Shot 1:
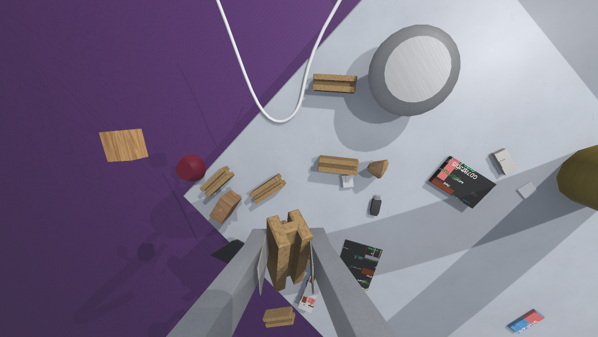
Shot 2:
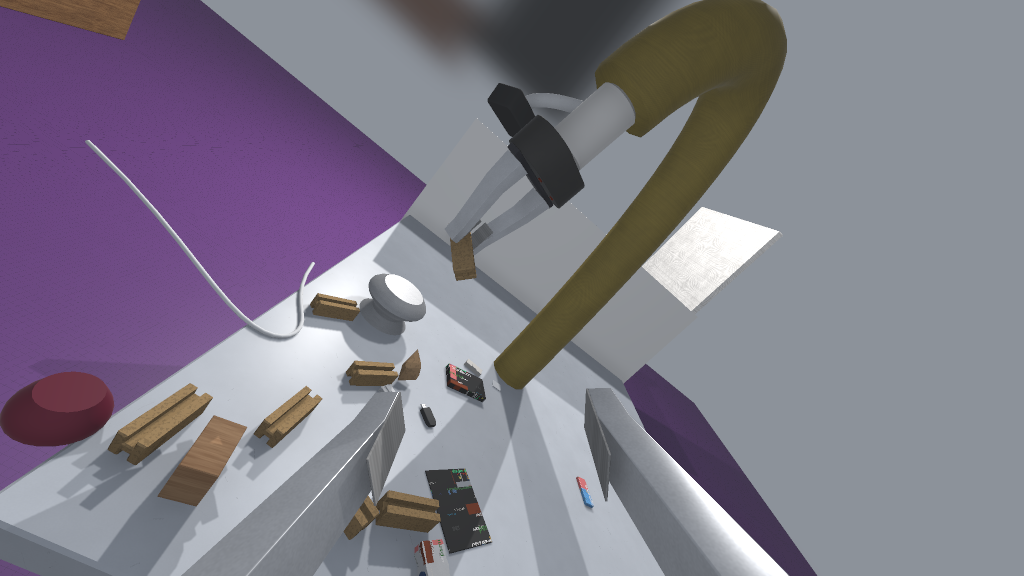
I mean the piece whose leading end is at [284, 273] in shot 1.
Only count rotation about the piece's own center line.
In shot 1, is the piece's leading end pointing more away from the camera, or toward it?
Away
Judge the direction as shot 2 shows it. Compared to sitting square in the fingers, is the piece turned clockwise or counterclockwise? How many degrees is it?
Clockwise, 23°
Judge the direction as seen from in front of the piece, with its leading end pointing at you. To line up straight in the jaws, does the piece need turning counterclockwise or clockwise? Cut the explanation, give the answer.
Counterclockwise
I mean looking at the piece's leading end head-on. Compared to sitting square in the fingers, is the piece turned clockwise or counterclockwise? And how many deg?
Clockwise, 23°
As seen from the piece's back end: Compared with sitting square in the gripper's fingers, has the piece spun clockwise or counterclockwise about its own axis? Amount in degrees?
Counterclockwise, 23°
